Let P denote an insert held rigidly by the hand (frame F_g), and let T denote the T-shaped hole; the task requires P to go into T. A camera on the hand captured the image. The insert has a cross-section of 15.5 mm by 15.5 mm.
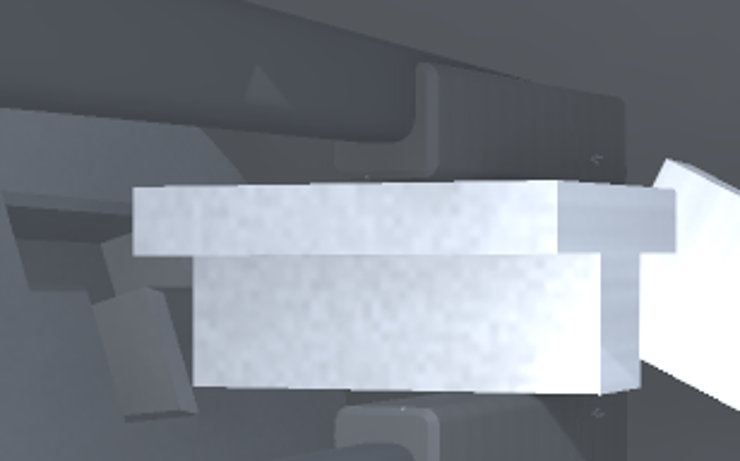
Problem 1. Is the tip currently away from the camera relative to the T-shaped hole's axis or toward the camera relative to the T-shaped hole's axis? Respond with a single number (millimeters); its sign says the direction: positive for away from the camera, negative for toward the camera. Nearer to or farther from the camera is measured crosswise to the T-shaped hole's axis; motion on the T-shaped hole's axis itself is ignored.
+4.1
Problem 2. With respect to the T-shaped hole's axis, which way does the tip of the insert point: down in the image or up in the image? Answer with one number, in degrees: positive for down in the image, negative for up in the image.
-16
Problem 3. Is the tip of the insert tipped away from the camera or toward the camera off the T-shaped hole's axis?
Away
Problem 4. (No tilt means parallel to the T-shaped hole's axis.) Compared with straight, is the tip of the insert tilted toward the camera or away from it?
The tip is tilted 14° away from the camera.
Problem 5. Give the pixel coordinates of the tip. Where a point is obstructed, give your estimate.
[220, 287]
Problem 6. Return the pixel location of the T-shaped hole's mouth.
[131, 308]
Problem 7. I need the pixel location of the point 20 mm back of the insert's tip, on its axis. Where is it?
[437, 287]
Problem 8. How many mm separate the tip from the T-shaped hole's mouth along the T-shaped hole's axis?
4.5 mm
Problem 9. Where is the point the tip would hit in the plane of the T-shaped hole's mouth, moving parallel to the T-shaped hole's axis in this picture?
[170, 305]
